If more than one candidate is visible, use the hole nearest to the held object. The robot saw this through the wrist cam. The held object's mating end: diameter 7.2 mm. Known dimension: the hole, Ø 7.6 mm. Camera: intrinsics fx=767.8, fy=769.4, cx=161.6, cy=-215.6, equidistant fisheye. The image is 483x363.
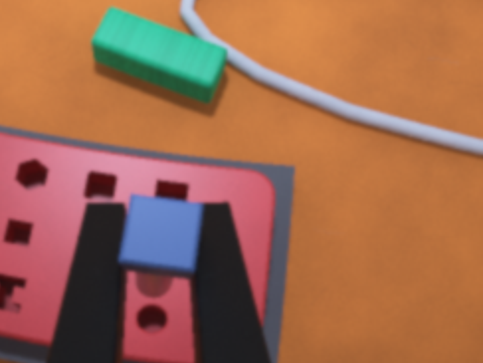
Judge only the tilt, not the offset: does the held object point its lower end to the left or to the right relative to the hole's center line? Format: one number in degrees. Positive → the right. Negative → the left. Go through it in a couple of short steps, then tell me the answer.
Lower end at (153, 281)
50 mm back along its center line: (160, 239)
If it were straight, that would be at (151, 229)
The difference has a component of 9.3 px to the right
At about 7.13 px/mm, that's 9.3 / 7.13 = 1.3 mm
Its upper end leans asin(1.3 / 50) = 1° that way, so its lower end points to the left
Answer: -1

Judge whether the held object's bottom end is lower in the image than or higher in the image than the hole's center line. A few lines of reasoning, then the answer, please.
Lower end at (153, 281), hole at (151, 318)
Gap along the axis ≈ 45.9 mm
Pushed straight in, it lands at (154, 307)
Its miss has a component of 11.3 px toward the top of the picture
Scale that way ≈ 3.66 px/mm
Offset = 11.3 / 3.66 = 3.1 mm
Answer: higher

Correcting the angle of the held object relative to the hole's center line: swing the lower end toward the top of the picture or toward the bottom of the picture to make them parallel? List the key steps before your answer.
Lower end at (153, 281)
50 mm back along its center line: (160, 239)
If it were straight, that would be at (151, 229)
The difference has a component of 9.8 px toward the bottom of the picture
At about 6.59 px/mm, that's 9.8 / 6.59 = 1.5 mm
Its upper end leans asin(1.5 / 50) = 2° that way, so its lower end points toward the top of the picture
Answer: down

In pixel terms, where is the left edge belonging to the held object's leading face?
(138, 281)

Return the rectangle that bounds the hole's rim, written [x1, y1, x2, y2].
[136, 305, 166, 332]

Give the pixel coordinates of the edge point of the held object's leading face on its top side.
(153, 267)

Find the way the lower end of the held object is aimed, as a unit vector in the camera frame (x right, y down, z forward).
[-0.03, 0.70, 0.72]

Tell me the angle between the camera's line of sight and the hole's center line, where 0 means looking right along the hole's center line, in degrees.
6 degrees

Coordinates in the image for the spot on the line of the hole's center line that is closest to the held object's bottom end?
(150, 295)
